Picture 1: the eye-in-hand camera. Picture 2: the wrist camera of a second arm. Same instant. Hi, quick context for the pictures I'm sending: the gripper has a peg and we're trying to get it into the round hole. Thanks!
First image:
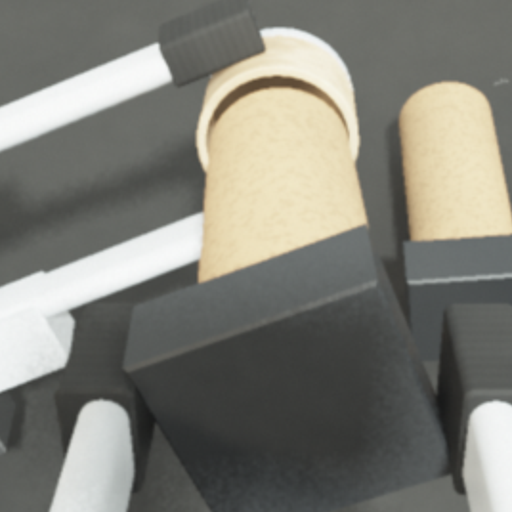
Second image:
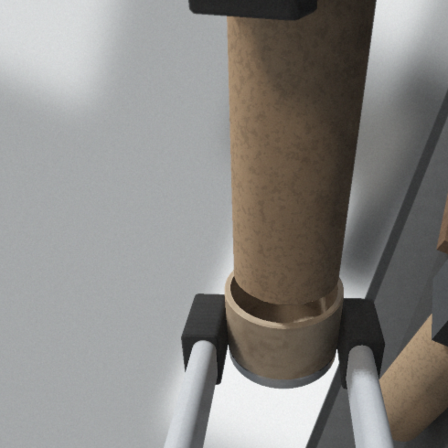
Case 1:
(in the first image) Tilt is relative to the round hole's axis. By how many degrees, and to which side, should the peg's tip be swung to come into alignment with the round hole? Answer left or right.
3 degrees, right

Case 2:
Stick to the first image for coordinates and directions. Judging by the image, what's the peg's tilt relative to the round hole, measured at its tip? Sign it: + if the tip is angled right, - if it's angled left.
-3°

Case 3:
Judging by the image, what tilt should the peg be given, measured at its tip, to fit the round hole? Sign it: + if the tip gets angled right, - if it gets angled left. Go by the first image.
3°
